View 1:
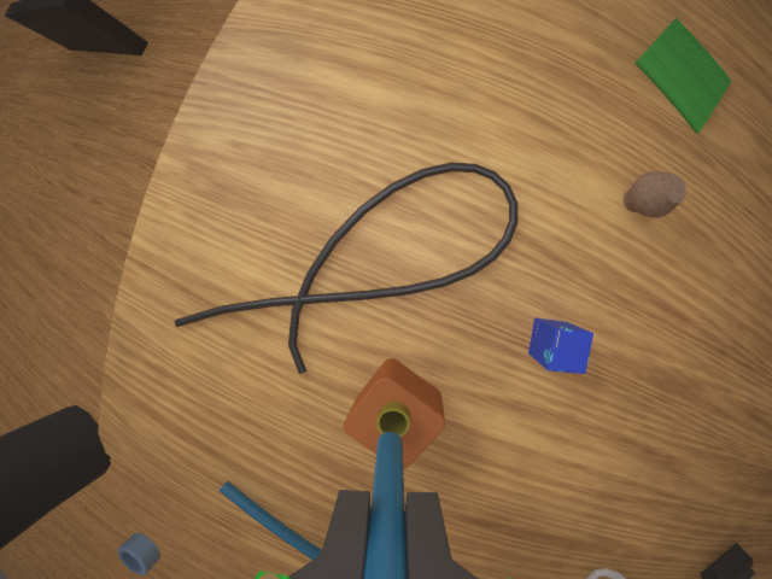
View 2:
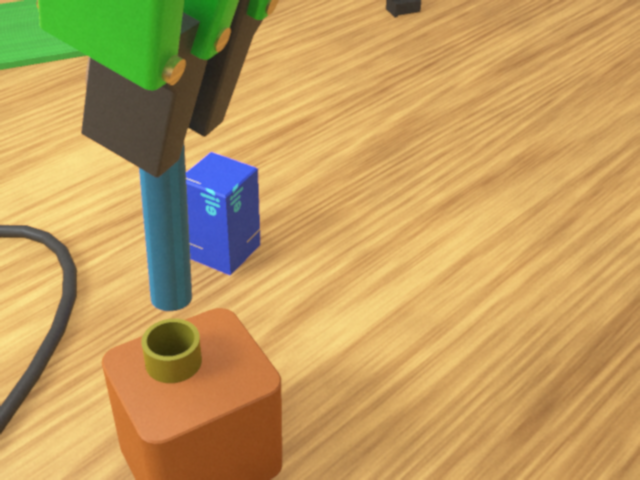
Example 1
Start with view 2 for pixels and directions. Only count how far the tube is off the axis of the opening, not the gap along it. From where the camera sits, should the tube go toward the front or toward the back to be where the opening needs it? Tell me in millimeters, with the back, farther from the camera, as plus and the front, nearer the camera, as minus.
+1.2 mm
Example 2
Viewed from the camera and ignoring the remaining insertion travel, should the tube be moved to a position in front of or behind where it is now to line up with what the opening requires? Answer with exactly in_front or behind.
behind
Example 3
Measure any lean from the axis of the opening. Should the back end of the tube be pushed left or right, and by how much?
Left, 3°
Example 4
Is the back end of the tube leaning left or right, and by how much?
Right, 3°
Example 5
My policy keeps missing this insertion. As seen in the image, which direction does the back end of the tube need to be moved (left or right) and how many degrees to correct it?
Left, 3 degrees
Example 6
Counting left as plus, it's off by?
-1.5 mm
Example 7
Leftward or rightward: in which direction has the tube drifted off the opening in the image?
Rightward
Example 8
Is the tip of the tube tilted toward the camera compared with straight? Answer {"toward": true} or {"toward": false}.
{"toward": true}
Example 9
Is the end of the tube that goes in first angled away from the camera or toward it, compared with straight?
toward
